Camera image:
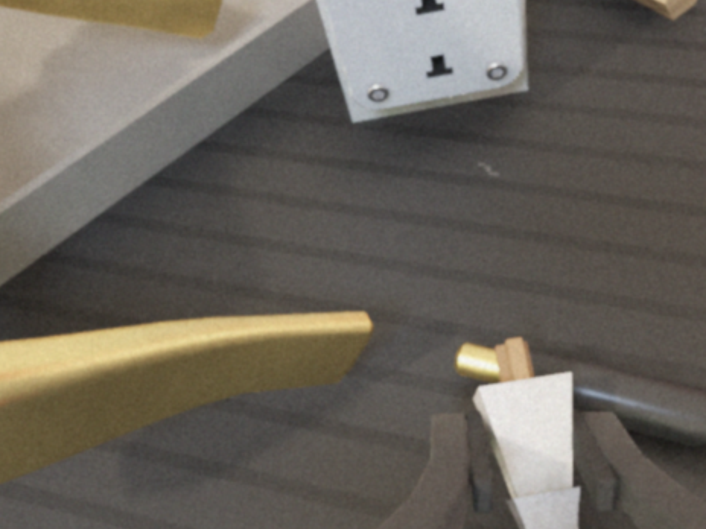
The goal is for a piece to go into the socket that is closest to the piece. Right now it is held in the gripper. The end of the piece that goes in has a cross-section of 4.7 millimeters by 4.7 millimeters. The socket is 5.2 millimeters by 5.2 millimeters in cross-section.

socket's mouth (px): (438, 65)
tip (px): (511, 342)
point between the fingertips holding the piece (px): (521, 422)
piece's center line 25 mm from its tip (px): (546, 519)
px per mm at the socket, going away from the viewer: 4.1
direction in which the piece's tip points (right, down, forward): [-0.17, -0.95, 0.28]
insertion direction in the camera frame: [-0.14, -0.83, 0.54]
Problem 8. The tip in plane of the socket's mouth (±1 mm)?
no
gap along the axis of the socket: 63 mm
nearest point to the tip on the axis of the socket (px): (496, 354)
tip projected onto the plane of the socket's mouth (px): (449, 51)
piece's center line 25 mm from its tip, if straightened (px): (548, 511)
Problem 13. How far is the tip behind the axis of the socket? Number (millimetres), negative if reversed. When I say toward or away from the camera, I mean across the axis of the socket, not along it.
-3
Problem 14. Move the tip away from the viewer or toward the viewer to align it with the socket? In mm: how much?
away, 3 mm
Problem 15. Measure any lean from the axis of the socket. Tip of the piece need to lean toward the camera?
No
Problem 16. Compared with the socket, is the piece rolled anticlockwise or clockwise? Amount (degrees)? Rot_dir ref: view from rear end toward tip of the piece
clockwise, 6°
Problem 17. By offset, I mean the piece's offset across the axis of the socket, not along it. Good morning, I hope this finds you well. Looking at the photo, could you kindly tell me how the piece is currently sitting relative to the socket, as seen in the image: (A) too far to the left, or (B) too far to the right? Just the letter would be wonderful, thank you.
B
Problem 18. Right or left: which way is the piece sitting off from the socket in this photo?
right
